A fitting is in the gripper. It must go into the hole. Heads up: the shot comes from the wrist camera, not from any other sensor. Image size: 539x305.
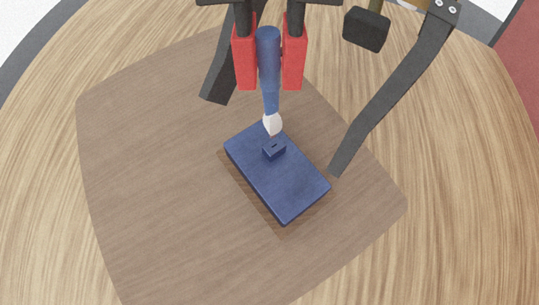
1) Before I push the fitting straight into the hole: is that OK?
Not yet. Tilt the fitting's upper end 3° right and 4° to the far side, pivoting on its bottom. Roll it 9° counterclockwise, as seen from its upper end. Move the fitting 1.2 mm right and 1.0 mm to the far side. Then slide it straight in.
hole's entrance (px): (274, 145)
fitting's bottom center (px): (273, 137)
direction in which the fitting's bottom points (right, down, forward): [0.04, 0.39, 0.92]
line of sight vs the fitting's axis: 26°
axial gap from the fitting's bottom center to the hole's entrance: 14.5 mm
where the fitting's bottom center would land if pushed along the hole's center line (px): (272, 146)
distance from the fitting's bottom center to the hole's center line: 1.5 mm
